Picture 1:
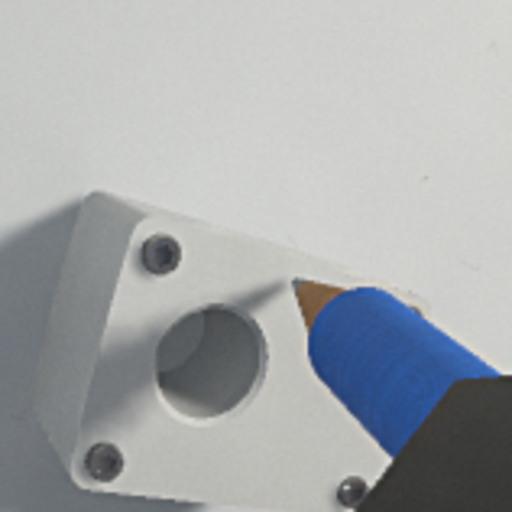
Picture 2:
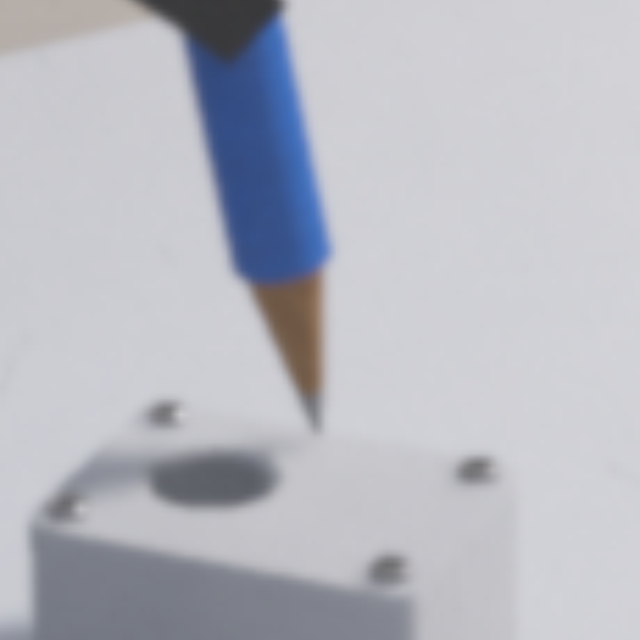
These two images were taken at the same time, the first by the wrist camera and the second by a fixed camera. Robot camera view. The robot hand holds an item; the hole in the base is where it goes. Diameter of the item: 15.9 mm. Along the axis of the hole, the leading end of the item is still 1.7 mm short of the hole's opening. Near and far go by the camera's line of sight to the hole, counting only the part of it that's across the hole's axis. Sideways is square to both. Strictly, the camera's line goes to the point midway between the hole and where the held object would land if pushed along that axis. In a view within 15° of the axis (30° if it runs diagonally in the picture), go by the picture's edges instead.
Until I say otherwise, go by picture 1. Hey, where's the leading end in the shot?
(296, 282)
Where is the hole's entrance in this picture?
(211, 366)
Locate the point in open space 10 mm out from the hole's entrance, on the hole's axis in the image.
(235, 384)
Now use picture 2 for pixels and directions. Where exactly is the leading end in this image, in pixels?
(318, 431)
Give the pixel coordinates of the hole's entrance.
(212, 477)
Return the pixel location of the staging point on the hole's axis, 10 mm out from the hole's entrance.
(210, 418)
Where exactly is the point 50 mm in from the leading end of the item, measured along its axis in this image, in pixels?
(257, 142)
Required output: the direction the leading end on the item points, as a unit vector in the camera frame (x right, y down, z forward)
[0.21, 0.91, 0.36]
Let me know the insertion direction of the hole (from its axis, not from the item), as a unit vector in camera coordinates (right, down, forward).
[0.03, 0.94, 0.34]
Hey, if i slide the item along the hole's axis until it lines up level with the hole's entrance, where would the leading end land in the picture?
(318, 441)
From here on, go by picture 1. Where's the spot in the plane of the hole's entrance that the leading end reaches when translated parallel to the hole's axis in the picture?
(291, 280)
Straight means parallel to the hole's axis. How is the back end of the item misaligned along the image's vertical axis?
Tilted down
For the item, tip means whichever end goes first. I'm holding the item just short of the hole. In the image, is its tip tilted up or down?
Up
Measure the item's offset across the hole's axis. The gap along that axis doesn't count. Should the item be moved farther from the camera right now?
No
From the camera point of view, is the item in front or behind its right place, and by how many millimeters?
Behind, 5 mm
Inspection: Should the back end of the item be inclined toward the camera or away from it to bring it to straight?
The back end should be inclined 6° away from the camera.
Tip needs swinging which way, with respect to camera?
Toward the camera.
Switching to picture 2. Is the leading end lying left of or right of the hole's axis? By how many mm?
right, 16 mm
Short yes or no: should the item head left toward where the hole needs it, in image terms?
Yes
